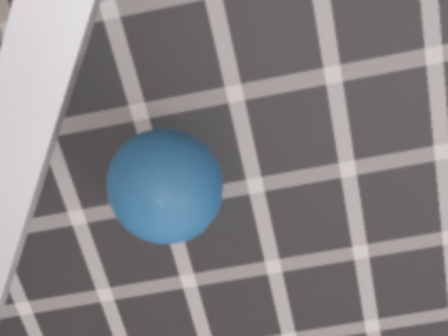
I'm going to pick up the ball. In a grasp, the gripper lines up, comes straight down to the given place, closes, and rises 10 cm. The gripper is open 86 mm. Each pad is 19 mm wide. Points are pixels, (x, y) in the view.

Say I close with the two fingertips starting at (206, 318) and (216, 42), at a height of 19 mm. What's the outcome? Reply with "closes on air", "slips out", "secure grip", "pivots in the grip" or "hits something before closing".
secure grip
